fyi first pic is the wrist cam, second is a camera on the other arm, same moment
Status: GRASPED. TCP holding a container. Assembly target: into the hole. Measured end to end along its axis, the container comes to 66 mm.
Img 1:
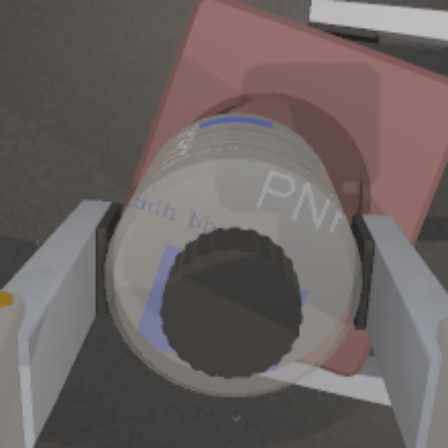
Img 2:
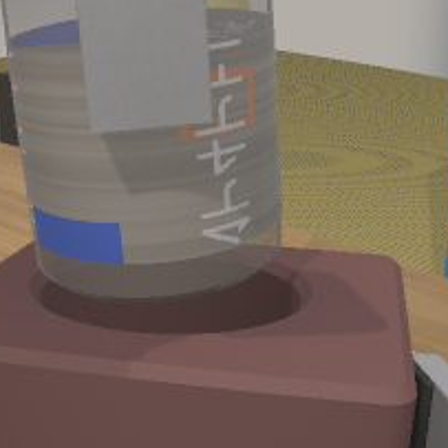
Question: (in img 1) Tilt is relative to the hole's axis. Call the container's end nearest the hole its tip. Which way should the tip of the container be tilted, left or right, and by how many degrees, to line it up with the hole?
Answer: Right, 7 degrees
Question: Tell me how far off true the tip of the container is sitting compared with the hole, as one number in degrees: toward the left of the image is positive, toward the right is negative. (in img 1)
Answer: 7°
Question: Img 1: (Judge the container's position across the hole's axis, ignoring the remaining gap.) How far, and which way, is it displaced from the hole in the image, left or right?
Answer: 6.5 mm left
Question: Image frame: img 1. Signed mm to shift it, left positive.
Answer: -6.5 mm
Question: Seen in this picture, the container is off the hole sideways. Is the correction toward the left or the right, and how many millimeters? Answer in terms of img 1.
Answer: Toward the right, 6.5 mm
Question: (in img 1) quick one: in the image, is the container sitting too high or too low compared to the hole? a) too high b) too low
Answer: b
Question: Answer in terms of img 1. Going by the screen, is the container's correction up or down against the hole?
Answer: The correction is up on the screen.
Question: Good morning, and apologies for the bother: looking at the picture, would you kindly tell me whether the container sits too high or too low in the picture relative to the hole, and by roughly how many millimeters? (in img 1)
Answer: Too low, by 1.5 mm
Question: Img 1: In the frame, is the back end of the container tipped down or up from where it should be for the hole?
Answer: down
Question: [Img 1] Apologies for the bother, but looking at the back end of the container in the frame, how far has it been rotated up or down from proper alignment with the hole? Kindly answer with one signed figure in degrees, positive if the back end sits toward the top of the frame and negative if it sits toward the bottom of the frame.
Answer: -7°
